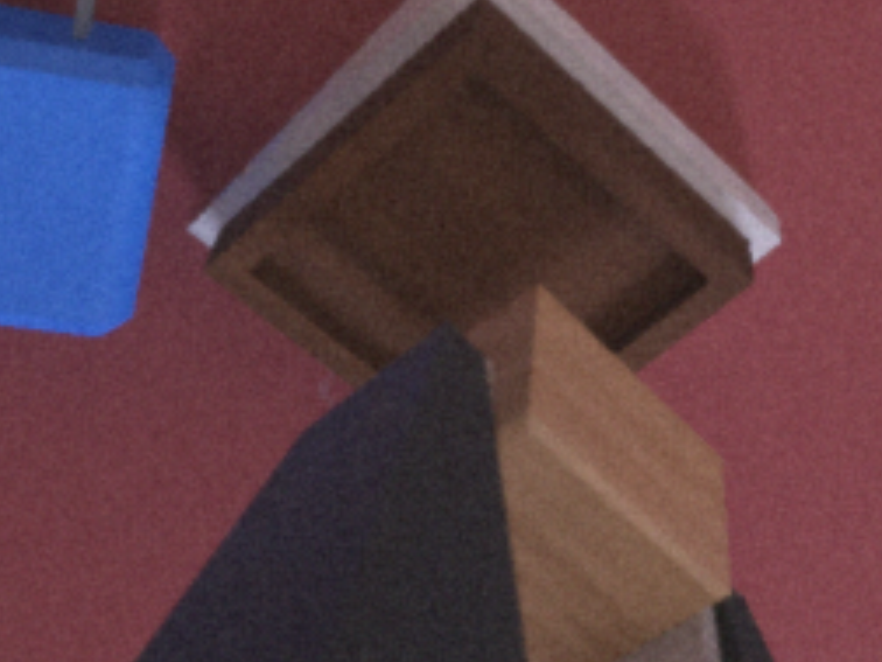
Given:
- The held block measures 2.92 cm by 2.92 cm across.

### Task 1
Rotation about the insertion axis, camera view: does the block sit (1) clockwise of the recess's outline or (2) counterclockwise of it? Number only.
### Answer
1
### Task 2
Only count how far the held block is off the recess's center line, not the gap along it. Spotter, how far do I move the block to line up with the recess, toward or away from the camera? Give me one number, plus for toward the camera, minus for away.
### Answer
+10.8 mm
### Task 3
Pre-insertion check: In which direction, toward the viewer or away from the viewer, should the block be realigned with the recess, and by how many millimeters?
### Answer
Toward the viewer, 10.8 mm
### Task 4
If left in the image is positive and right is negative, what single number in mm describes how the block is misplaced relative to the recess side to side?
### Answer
-6.6 mm
